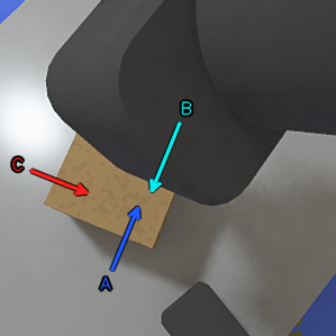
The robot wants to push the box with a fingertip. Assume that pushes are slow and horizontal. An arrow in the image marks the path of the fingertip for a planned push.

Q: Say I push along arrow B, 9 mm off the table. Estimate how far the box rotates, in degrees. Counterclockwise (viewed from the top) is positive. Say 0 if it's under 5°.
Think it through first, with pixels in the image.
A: The push goes from [179, 123] to [152, 190].
In the image, it goes mostly down.
The center of mass is at [121, 189]. Projected to the push's height, it's at [124, 194].
The push's line passes right of the center of mass.
Pushing down, right of the center of mass, turns it clockwise.
Answer: -38
